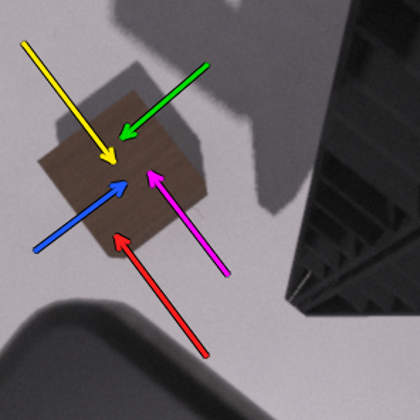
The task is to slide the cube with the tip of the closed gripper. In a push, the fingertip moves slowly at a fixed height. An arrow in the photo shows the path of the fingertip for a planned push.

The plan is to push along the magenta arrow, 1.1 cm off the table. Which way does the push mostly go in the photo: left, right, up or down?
up

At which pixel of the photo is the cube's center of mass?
[128, 179]

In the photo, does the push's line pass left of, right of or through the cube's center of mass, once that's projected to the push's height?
Right of it

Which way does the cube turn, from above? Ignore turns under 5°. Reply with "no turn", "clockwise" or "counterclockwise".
counterclockwise
